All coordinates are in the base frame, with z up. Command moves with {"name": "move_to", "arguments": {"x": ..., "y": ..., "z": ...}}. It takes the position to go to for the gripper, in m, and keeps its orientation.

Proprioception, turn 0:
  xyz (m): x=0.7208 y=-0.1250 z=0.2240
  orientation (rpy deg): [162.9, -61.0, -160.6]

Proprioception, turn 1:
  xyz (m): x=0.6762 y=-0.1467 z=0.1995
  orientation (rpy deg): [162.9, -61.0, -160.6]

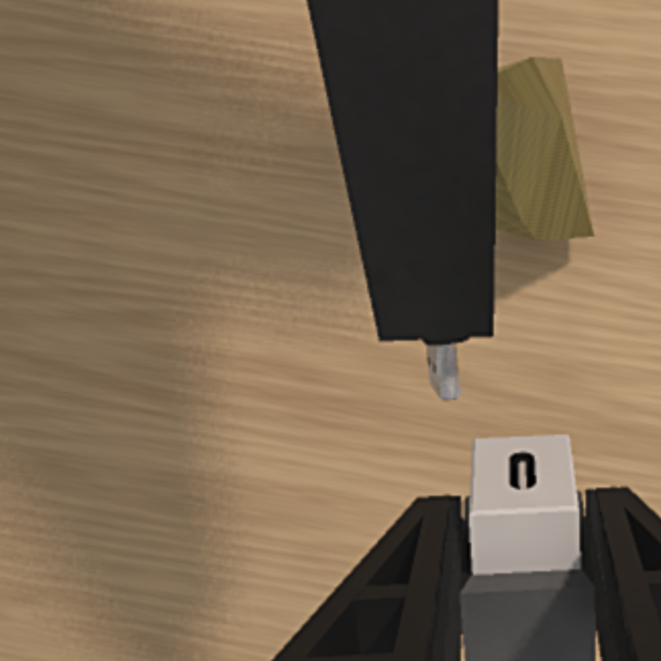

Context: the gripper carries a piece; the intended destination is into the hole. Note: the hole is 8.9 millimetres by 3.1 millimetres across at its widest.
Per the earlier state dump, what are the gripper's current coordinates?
x=0.6762 y=-0.1467 z=0.1995
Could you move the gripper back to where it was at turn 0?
{"name": "move_to", "arguments": {"x": 0.7208, "y": -0.1250, "z": 0.2240}}
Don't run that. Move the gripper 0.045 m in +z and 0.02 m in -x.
{"name": "move_to", "arguments": {"x": 0.6562, "y": -0.1467, "z": 0.2445}}
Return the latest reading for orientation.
[162.9, -61.0, -160.6]
